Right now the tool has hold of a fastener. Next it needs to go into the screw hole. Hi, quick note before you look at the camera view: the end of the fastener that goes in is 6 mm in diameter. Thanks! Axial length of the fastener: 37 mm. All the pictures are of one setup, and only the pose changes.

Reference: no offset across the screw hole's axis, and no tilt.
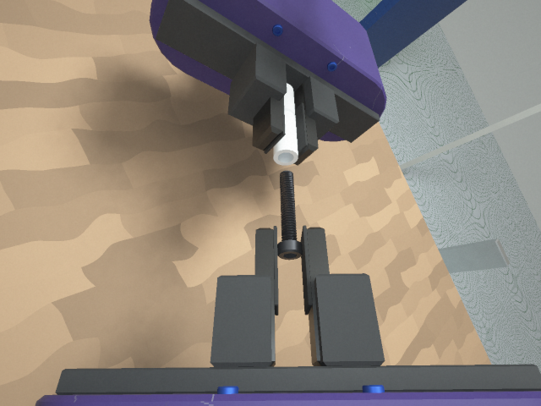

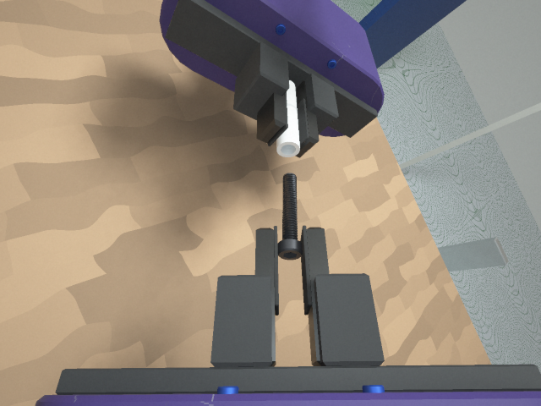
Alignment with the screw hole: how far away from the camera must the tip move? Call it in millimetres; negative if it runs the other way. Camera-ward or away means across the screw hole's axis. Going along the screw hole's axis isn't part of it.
3
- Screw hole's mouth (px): (288, 149)
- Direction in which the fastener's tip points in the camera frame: [0.03, -0.82, 0.57]
